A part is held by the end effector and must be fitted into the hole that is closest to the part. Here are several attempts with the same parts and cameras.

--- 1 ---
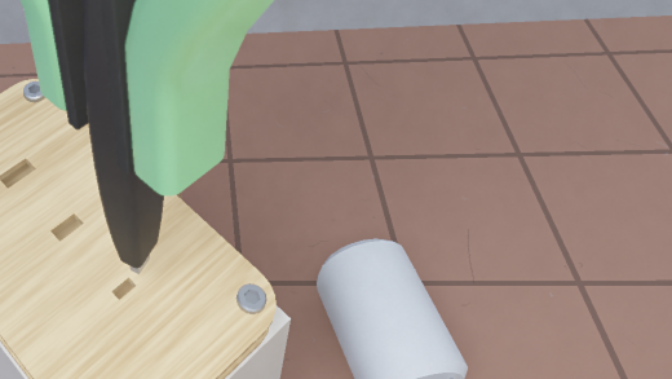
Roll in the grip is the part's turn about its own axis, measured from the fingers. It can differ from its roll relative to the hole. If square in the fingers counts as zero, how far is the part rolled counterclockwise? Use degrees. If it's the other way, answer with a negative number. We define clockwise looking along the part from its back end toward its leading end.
18
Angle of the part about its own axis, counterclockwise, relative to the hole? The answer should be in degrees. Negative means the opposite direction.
18
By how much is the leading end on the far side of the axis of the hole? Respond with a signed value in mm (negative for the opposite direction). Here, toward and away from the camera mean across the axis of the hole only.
2
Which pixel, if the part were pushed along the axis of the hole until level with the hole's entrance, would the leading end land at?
[140, 276]
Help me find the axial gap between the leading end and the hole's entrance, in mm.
5

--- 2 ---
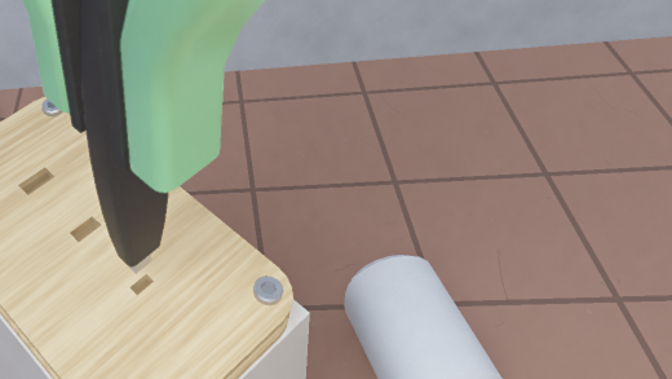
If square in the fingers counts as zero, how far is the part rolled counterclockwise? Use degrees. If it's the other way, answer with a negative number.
0
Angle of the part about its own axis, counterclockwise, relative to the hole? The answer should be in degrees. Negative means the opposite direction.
0
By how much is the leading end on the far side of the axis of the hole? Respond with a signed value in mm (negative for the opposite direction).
0
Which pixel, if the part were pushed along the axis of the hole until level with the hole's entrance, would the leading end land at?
[141, 284]
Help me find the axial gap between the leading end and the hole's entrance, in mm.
7

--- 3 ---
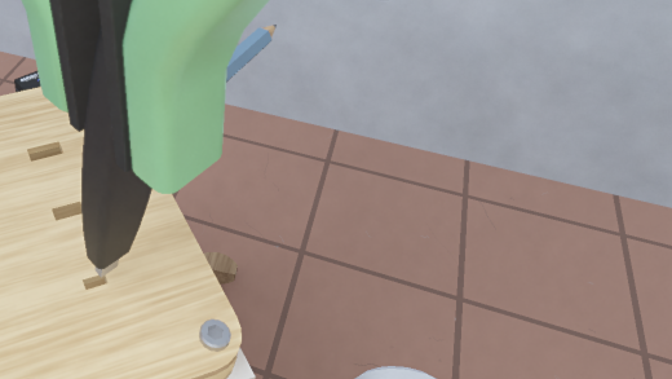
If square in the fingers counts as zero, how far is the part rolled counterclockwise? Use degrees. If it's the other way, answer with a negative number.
0
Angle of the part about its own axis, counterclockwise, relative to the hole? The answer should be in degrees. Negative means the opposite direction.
21
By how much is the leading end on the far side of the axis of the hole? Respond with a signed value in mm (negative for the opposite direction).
1
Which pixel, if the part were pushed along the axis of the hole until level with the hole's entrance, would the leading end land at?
[106, 277]
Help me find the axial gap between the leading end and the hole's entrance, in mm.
3

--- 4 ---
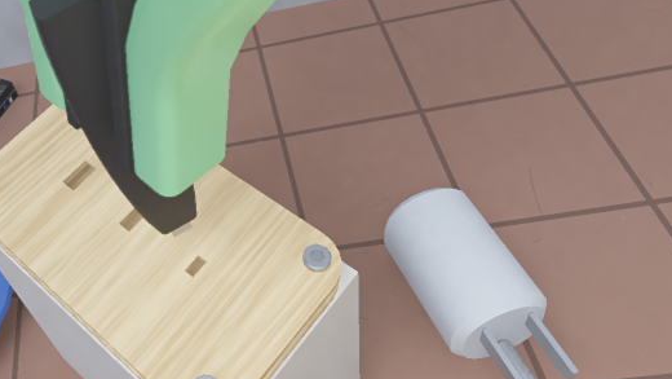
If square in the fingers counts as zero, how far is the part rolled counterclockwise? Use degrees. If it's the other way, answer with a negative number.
-18
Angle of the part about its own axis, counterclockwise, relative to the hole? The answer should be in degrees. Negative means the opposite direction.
-22
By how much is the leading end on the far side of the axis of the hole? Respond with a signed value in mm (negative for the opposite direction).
2
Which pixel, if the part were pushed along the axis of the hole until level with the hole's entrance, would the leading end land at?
[187, 258]
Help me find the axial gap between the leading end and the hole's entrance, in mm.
13

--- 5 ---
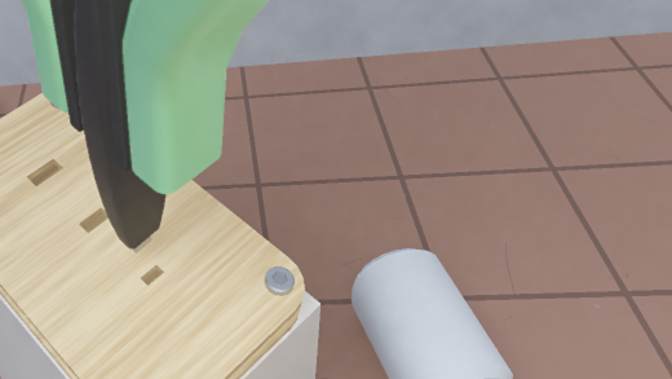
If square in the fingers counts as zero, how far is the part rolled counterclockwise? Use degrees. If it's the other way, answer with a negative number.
0
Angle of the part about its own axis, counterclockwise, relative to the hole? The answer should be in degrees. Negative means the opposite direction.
0
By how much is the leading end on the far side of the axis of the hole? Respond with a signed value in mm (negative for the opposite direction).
3
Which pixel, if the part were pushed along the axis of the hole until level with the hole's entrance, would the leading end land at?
[141, 259]
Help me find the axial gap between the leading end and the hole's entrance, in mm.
5
